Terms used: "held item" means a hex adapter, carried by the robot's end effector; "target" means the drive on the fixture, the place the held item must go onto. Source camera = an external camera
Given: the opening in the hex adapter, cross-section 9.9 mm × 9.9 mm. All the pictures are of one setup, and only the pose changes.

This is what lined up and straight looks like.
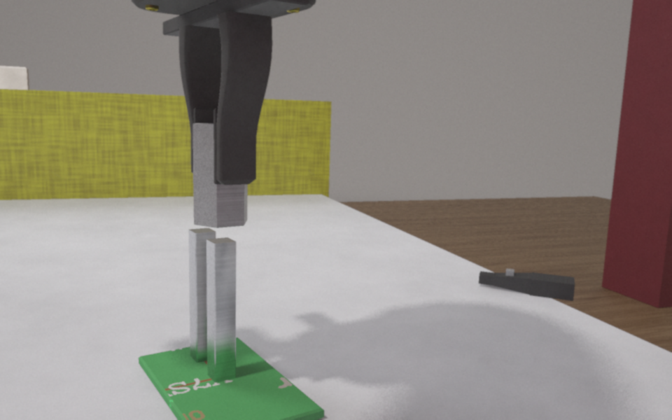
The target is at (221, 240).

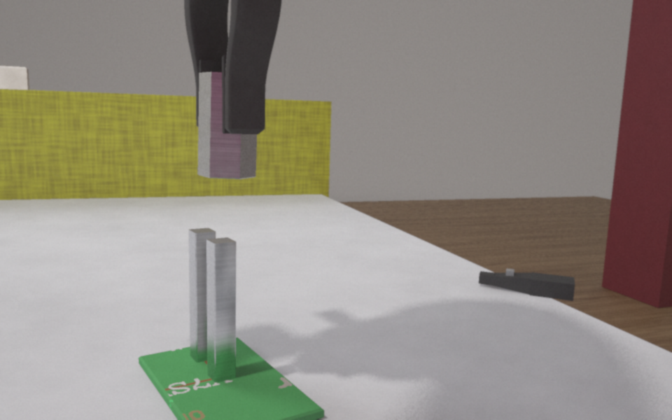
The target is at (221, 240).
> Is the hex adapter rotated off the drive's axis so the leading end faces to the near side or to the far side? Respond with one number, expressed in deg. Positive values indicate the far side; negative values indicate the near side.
0
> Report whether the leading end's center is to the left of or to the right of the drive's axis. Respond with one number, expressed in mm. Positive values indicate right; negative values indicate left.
+2
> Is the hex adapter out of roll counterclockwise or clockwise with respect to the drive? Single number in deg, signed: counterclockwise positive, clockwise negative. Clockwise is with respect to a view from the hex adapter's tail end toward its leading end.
-27
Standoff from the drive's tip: 27 mm

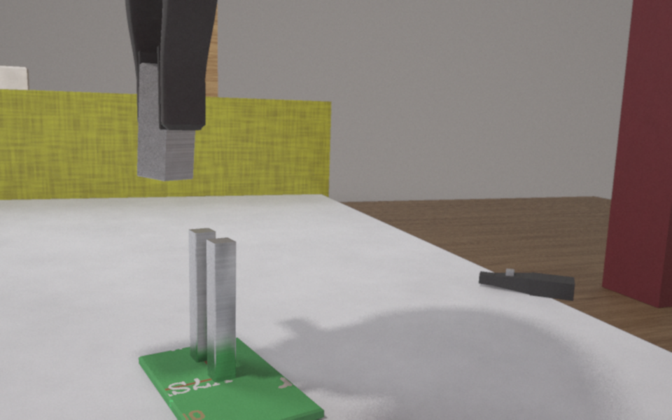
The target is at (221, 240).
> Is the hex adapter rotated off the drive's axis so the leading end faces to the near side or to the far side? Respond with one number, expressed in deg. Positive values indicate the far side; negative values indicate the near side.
+8
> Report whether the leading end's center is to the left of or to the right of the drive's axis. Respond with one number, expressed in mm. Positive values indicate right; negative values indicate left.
-21
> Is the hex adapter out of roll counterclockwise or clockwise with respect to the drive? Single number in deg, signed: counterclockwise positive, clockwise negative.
+11
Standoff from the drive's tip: 28 mm

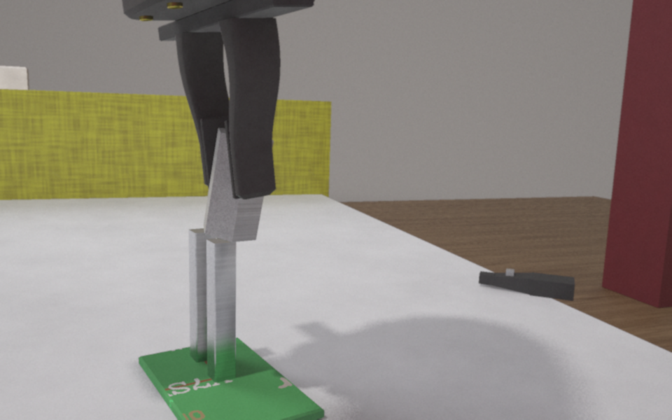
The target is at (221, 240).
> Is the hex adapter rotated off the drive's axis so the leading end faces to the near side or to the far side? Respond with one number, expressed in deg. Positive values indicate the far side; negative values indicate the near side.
+6
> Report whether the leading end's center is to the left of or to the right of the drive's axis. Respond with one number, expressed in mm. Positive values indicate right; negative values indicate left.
+3
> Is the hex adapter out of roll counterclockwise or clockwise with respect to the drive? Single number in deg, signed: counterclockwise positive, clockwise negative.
+13
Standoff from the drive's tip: 5 mm

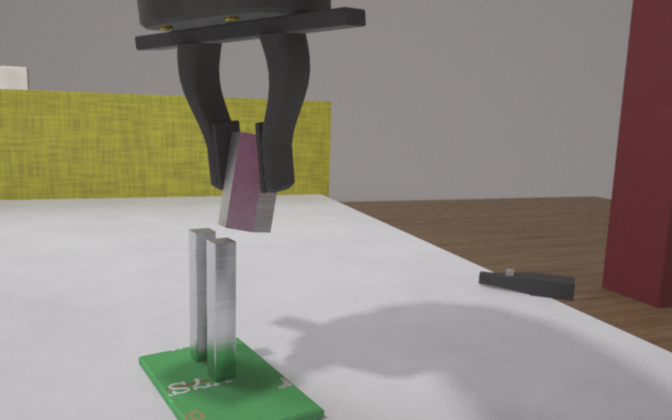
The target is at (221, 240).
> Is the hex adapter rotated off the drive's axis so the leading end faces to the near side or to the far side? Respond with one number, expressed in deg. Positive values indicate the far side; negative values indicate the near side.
-5
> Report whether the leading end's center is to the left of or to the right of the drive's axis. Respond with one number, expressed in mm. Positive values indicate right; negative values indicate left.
+9
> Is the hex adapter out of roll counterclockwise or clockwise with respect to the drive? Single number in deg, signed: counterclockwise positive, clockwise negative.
+24
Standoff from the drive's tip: 3 mm
